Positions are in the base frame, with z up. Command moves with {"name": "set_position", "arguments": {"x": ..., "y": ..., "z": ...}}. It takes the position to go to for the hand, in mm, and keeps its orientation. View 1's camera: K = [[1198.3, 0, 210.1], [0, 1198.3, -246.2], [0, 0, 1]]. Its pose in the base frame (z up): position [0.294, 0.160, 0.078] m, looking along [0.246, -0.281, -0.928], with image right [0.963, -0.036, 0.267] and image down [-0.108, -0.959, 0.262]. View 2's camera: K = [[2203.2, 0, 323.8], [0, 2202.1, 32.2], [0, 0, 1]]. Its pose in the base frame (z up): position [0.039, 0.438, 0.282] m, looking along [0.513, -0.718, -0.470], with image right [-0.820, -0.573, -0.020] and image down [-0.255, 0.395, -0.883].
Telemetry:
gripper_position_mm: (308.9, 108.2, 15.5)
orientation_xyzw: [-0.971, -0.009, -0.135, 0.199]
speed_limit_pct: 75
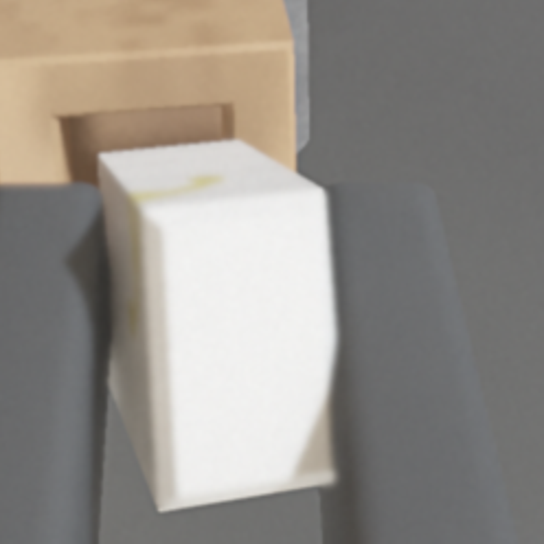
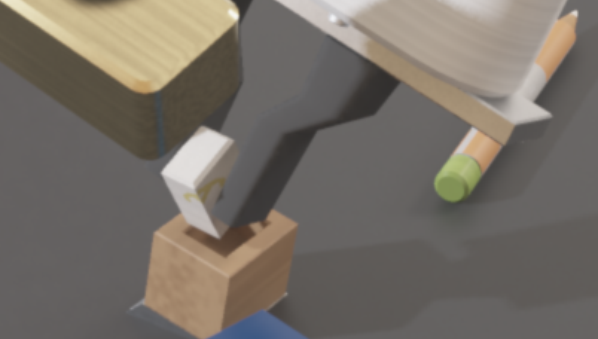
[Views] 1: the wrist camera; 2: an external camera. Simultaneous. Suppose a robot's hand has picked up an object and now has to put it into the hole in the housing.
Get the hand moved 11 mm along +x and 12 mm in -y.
{"name": "set_position", "arguments": {"x": 319.9, "y": 96.2, "z": 15.5}}
